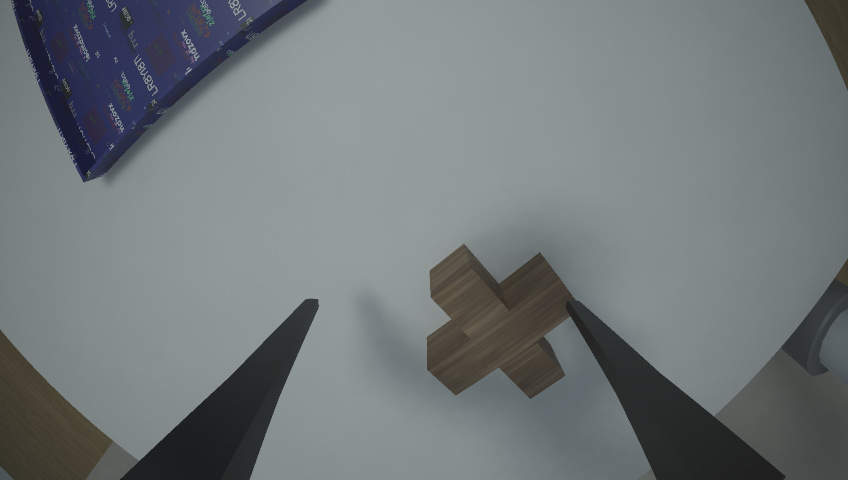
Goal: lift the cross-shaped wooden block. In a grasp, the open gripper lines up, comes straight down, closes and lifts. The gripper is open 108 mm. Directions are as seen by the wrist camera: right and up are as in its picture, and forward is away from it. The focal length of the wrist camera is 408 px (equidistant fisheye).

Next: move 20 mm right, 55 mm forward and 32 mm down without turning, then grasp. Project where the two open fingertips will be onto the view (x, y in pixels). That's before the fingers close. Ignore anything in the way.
(378, 343) and (563, 341)

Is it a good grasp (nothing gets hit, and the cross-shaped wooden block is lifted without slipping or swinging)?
Yes.

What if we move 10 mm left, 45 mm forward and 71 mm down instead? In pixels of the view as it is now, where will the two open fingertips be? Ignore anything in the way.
(328, 410) and (516, 412)

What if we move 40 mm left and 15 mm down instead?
(237, 332) and (476, 341)

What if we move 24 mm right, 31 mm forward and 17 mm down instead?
(382, 327) and (587, 325)
